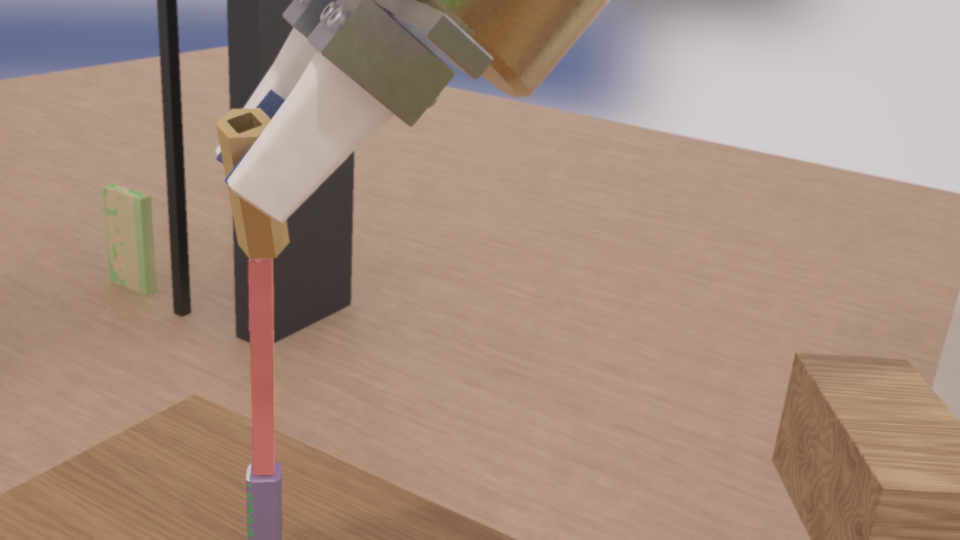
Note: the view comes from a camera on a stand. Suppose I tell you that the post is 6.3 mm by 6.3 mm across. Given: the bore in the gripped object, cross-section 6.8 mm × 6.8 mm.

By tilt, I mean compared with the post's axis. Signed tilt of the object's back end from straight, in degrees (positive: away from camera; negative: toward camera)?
-21°

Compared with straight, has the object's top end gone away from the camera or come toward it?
Toward

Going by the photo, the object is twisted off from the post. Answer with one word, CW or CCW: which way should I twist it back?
CW

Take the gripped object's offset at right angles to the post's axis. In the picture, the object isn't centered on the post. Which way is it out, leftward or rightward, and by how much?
Rightward, 1.0 mm

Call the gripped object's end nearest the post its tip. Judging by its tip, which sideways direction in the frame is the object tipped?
Right

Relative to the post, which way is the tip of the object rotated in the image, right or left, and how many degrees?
Right, 6 degrees

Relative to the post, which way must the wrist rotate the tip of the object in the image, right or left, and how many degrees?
Left, 6 degrees
